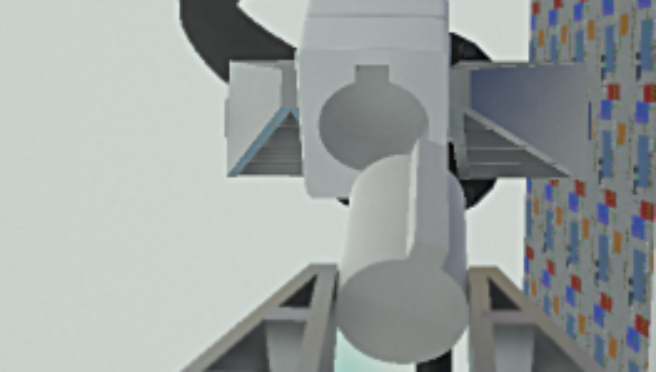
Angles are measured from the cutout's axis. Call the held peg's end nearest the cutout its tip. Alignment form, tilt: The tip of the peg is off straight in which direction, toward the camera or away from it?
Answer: The tip is off straight by 5° away from the camera.
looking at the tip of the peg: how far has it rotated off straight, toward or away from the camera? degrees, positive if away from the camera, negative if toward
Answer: +5°
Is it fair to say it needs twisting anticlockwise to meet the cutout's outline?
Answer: Yes
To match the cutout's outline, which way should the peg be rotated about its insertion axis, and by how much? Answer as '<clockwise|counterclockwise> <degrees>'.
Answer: counterclockwise 19
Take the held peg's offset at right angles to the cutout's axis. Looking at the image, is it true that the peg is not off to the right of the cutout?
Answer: No
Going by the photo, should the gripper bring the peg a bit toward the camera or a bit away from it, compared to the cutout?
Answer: A bit toward the camera, 1.7 mm.
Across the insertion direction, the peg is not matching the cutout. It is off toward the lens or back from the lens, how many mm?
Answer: Back from the lens, 1.7 mm.
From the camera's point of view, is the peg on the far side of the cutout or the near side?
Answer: The far side
